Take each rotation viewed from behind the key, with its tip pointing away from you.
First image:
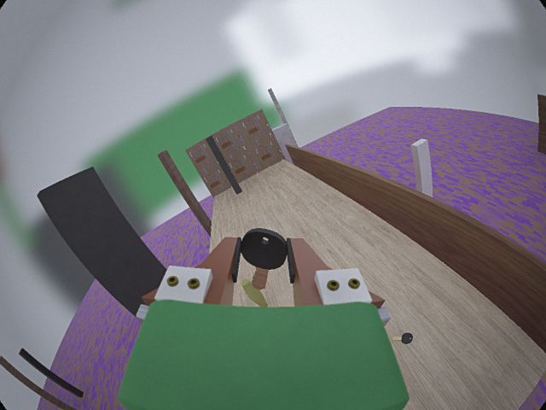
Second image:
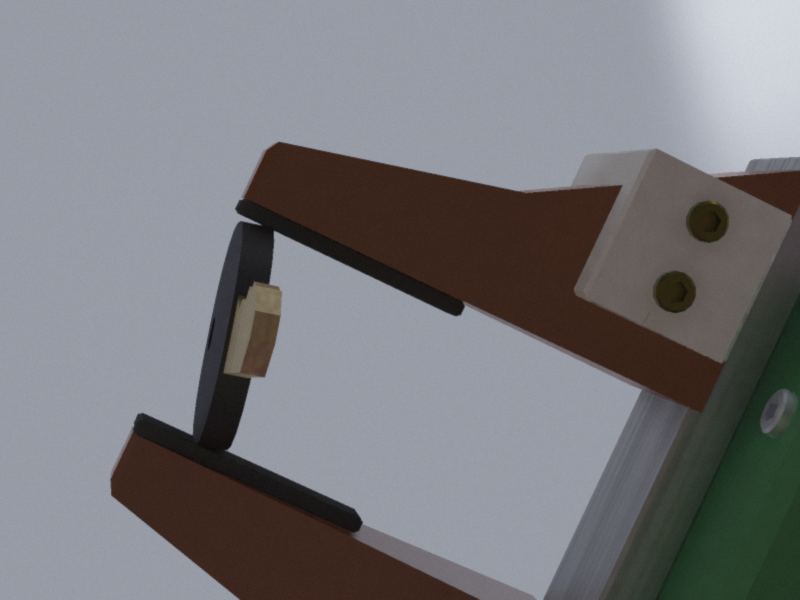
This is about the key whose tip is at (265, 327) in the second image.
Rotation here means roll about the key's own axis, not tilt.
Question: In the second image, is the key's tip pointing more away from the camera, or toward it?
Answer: Toward
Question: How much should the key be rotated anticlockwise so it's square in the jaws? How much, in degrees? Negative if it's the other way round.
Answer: 13.7
